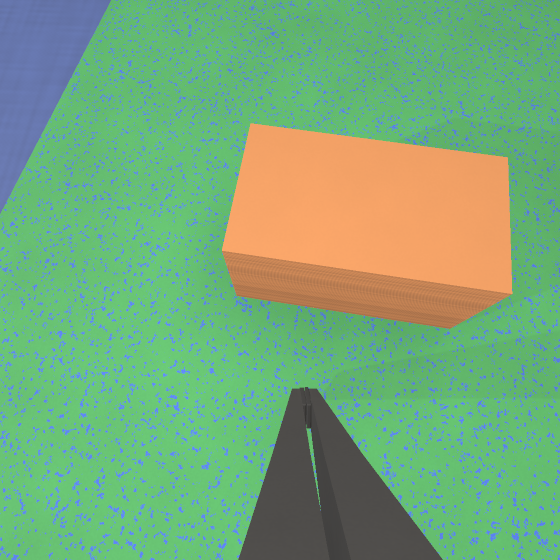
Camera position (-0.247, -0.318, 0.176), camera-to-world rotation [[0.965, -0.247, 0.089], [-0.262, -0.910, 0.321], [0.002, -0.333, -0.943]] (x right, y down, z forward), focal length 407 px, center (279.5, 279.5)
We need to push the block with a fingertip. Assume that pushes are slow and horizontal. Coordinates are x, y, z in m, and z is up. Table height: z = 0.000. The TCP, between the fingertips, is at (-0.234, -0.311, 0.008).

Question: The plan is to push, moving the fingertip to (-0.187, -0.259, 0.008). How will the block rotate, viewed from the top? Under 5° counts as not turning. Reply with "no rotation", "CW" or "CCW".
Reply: CCW
